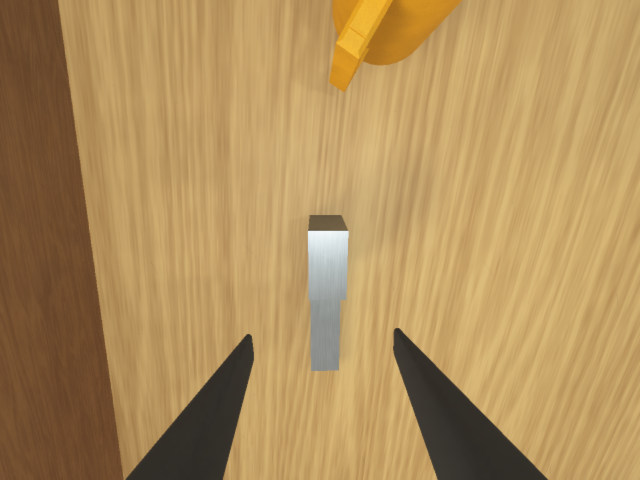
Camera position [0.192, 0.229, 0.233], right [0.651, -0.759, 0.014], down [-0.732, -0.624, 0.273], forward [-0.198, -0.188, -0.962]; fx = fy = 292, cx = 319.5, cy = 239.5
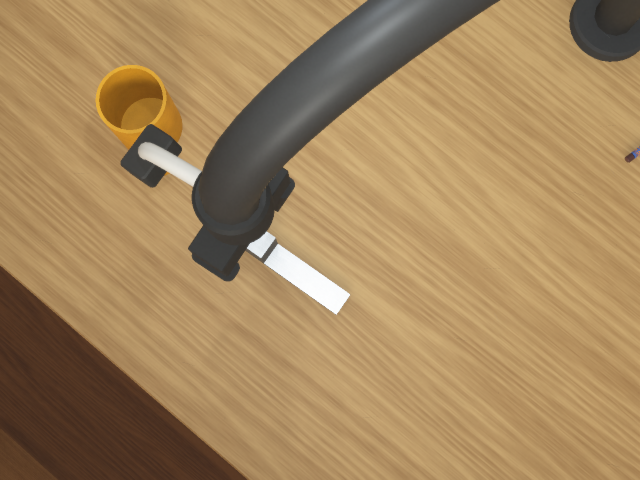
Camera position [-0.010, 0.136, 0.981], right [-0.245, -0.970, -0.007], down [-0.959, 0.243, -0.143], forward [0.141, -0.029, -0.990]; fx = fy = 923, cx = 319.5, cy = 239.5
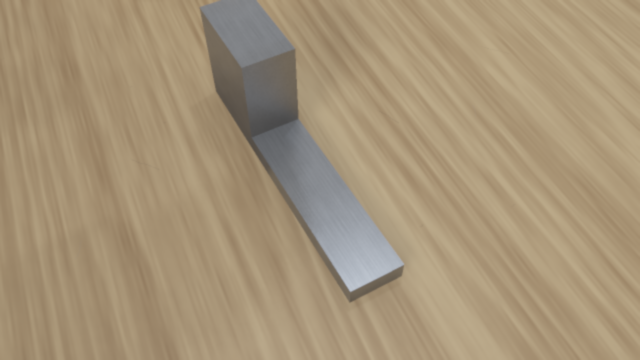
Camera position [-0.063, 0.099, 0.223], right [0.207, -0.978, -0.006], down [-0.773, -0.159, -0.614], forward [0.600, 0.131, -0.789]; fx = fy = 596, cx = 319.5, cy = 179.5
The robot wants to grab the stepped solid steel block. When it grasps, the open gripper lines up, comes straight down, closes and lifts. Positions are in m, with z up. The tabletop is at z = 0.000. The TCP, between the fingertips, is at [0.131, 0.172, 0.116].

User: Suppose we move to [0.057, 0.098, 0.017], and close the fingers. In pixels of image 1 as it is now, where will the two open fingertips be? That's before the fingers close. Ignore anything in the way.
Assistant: [292, 378] and [365, 375]

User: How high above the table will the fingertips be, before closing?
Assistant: 0.017 m

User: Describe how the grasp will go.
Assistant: The fingers miss it, and close on air.

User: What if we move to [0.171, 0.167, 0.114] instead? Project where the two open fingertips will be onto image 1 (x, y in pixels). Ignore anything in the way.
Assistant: [317, 291] and [464, 285]

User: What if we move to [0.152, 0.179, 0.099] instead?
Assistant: [274, 288] and [403, 283]

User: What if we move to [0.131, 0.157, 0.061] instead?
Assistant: [288, 306] and [388, 302]

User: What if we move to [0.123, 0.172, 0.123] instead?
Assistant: [238, 368] and [383, 362]
